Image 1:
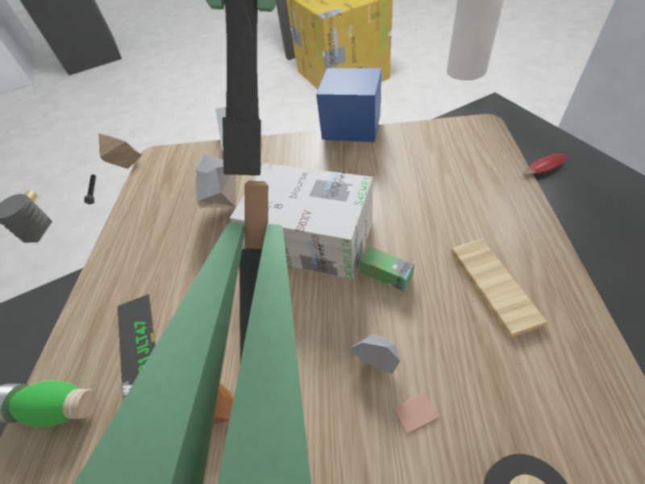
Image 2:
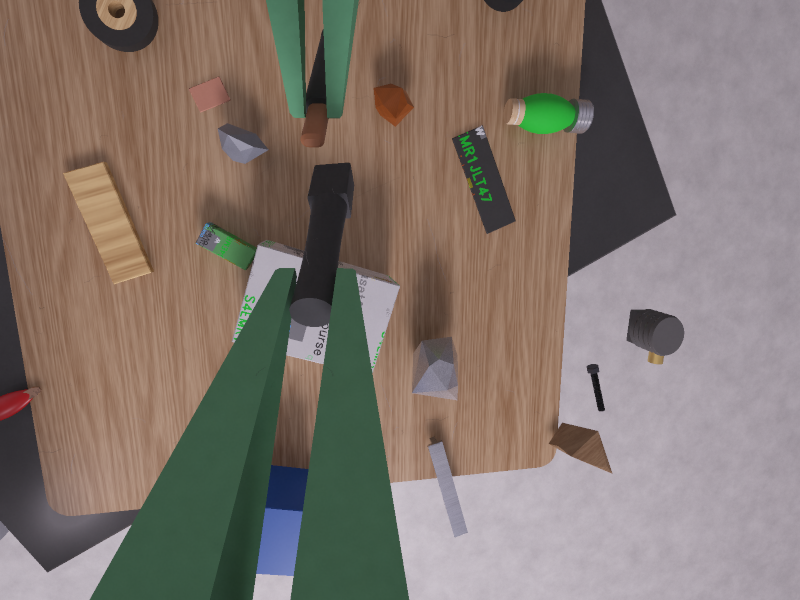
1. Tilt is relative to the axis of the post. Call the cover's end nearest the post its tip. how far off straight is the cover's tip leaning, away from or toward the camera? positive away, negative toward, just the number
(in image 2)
+2°
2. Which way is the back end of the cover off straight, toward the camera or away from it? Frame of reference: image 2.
Toward the camera, by 2°.
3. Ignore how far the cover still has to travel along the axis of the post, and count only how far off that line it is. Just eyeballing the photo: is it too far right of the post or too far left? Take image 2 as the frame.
It's too far right.
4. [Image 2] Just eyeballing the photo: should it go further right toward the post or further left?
It should go further left.
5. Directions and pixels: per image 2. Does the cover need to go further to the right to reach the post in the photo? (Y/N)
N
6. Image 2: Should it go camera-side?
Yes.
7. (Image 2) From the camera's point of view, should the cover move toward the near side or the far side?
Toward the near side.
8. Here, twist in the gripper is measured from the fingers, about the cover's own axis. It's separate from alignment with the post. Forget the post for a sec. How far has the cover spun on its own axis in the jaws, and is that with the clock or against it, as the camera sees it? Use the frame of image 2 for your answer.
6 degrees against the clock
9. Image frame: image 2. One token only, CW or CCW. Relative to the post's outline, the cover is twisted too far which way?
CCW
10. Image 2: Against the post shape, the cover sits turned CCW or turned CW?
CCW
